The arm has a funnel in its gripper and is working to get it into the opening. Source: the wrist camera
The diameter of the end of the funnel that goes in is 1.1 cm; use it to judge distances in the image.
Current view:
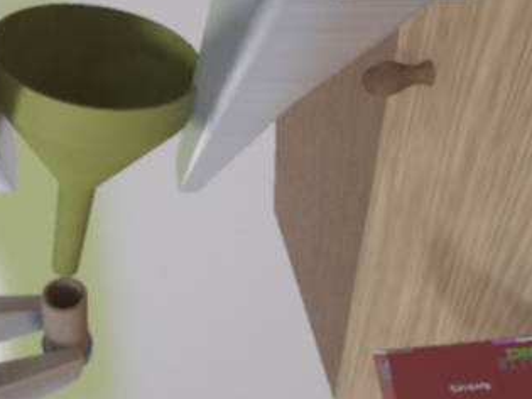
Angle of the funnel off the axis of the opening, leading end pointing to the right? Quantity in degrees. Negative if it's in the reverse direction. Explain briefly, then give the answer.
Leading end at (65, 266)
50 mm back along its center line: (83, 143)
If it were straight, that would be at (58, 141)
The difference has a component of 25.0 px to the right
At about 3.74 px/mm, that's 25.0 / 3.74 = 6.7 mm
Its tail end leans asin(6.7 / 50) = 8° that way, so its leading end points to the left
Answer: -8
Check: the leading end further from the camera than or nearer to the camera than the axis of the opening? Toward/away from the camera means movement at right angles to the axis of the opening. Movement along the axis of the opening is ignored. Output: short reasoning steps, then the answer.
Leading end at (65, 266), opening at (64, 294)
Gap along the axis ≈ 7.7 mm
Pushed straight in, it lands at (65, 282)
Its miss has a component of 11.8 px further from the camera
Scale that way ≈ 2.38 px/mm
Offset = 11.8 / 2.38 = 5.0 mm
Answer: further
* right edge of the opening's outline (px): (83, 292)
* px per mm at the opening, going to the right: 3.1
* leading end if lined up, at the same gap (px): (63, 278)
